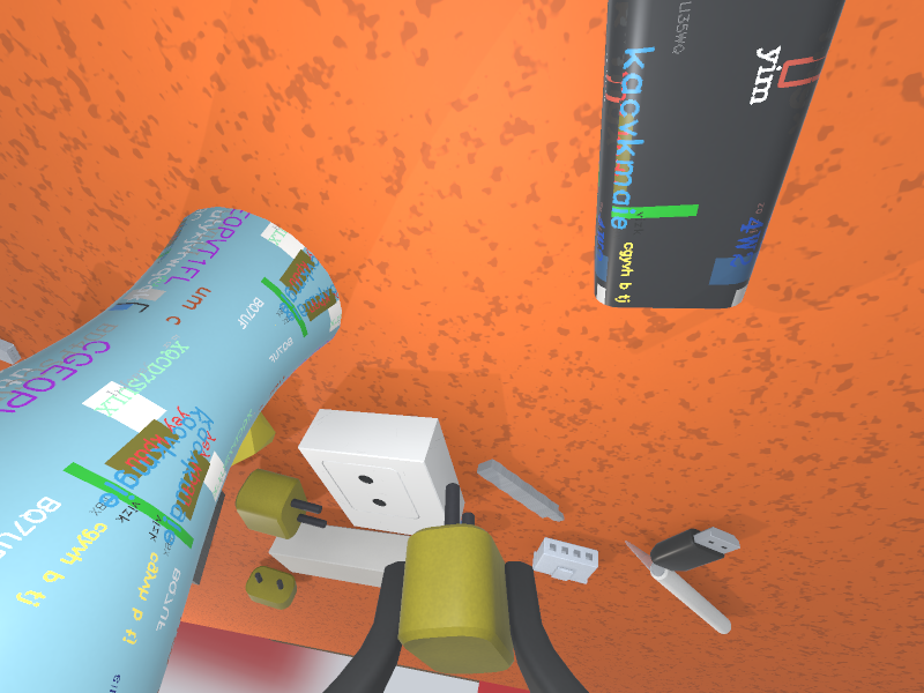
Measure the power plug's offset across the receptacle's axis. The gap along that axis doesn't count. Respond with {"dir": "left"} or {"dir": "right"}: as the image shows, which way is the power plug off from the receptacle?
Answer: {"dir": "right"}
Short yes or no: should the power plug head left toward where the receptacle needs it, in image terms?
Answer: Yes
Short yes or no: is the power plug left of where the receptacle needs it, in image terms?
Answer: No
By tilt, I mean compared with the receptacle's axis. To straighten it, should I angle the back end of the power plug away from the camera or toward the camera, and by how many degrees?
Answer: Away from the camera, 5 degrees
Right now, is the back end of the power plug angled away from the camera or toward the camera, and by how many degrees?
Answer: Toward the camera, 5 degrees
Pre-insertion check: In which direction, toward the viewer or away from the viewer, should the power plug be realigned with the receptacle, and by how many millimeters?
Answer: Away from the viewer, 45.7 mm
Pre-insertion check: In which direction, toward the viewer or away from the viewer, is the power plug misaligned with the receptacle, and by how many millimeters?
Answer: Toward the viewer, 45.7 mm
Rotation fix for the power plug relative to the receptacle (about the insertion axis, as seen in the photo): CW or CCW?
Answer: CW
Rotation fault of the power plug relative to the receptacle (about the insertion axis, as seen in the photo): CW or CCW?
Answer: CCW
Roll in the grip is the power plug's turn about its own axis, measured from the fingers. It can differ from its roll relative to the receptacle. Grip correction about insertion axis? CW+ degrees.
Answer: +14°
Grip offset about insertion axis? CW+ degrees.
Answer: -14°
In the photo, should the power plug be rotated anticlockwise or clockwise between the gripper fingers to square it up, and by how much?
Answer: It should be rotated 14° clockwise between the fingers.
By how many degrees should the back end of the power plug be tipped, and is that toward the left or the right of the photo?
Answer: 11°, toward the left.
